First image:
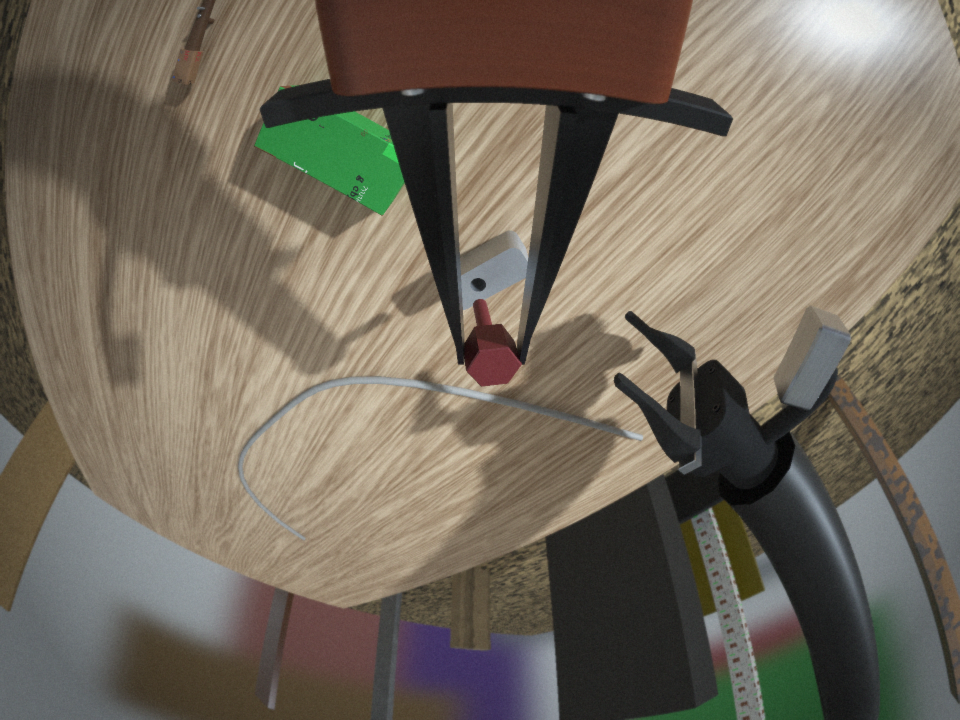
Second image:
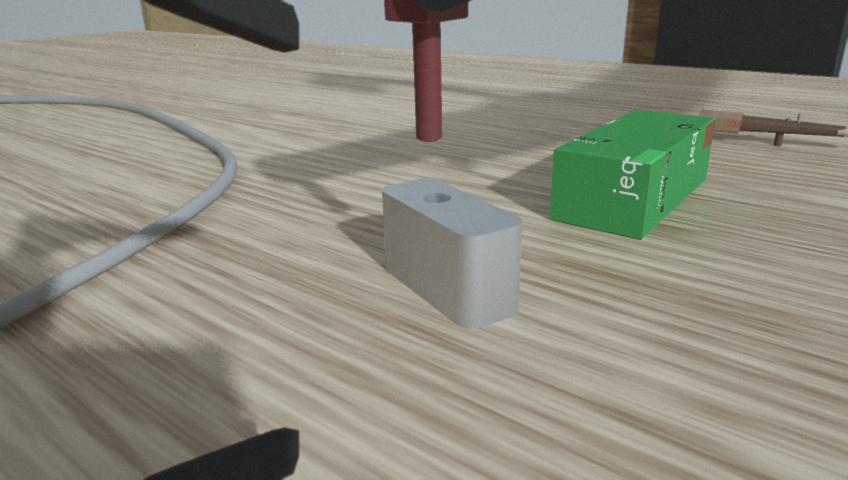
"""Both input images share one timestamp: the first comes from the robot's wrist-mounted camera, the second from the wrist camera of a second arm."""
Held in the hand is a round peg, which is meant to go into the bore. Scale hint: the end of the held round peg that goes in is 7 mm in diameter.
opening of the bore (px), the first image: [478, 284]
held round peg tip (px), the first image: [479, 304]
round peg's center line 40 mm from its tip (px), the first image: [491, 355]
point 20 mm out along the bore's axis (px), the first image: [478, 304]
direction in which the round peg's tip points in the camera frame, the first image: [-0.12, -0.64, 0.75]
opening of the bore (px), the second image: [436, 197]
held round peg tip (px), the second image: [429, 137]
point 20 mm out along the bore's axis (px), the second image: [435, 127]
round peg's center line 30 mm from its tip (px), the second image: [426, 21]
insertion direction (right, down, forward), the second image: [0.02, 0.92, 0.39]
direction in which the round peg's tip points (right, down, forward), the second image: [0.03, 0.87, 0.50]
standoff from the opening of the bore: 17.4 mm
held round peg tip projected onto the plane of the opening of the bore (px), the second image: [430, 199]
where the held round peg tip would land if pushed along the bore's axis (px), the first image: [479, 287]

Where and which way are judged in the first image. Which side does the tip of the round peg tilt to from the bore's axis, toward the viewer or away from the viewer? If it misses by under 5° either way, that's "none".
none

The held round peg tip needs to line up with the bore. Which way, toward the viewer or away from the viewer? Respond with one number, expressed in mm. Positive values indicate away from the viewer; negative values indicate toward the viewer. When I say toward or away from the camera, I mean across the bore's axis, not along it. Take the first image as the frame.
-1.6

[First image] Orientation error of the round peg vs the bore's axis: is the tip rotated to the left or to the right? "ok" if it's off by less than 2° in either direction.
left

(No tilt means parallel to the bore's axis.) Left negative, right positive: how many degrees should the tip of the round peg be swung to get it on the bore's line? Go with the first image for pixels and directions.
7°

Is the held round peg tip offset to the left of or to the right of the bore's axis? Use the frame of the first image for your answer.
right

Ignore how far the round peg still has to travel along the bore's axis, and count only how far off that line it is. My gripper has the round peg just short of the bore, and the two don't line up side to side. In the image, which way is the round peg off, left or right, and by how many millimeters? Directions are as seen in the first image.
Right, 0.9 mm
